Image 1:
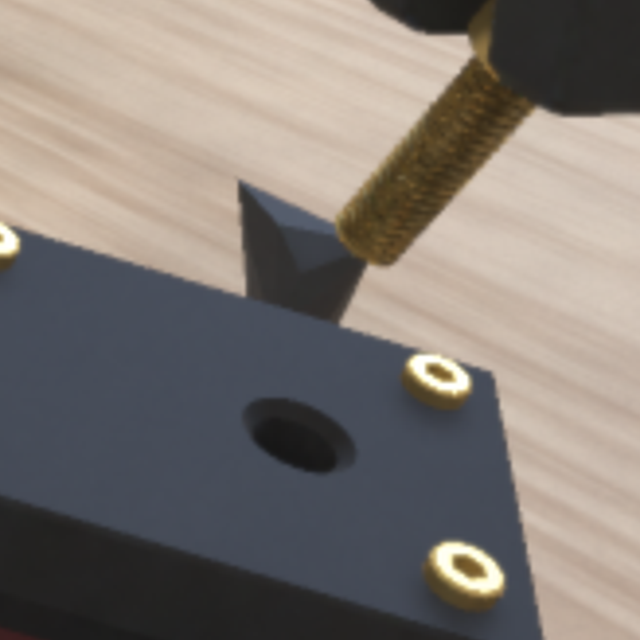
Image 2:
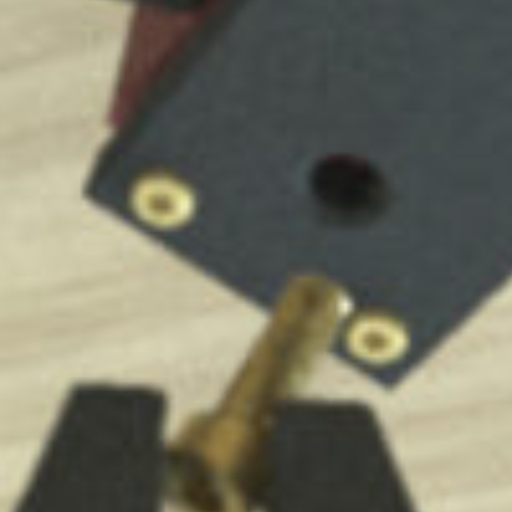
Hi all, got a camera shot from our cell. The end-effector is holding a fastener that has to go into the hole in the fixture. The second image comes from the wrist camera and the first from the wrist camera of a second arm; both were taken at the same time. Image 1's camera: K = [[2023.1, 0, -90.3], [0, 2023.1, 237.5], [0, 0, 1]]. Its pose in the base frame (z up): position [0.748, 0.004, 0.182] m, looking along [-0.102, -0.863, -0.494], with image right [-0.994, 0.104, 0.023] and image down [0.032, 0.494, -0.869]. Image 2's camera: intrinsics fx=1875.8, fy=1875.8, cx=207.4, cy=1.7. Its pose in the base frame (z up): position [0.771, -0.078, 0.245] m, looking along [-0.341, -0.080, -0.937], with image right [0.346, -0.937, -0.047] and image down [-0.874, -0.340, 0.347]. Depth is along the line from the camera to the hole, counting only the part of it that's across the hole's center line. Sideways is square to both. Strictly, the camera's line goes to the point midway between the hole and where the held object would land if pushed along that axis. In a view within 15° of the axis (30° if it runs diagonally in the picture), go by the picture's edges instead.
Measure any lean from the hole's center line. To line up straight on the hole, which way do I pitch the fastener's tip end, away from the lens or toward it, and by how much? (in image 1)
Toward the lens, 7°
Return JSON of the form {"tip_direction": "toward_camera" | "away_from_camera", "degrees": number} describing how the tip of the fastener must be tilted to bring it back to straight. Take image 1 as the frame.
{"tip_direction": "toward_camera", "degrees": 7}
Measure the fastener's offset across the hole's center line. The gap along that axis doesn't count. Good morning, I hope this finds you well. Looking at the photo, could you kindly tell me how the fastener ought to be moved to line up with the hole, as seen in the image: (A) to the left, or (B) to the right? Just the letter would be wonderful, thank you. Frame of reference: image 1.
B
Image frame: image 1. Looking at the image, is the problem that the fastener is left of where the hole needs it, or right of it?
It's left of it.
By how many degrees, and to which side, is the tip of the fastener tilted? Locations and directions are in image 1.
15° to the left
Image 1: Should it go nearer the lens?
No
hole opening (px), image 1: [299, 435]
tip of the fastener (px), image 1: [365, 239]
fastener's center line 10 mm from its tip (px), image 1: [457, 135]
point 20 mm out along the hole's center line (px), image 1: [408, 192]
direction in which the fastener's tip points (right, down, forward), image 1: [-0.42, 0.64, 0.64]
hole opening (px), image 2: [341, 189]
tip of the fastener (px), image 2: [319, 298]
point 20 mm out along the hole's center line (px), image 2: [310, 348]
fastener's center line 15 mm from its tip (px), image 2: [236, 437]
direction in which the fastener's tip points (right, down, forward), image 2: [0.43, -0.54, 0.72]
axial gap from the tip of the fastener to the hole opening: 16 mm
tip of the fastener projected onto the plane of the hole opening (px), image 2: [344, 172]
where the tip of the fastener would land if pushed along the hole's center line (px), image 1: [278, 435]
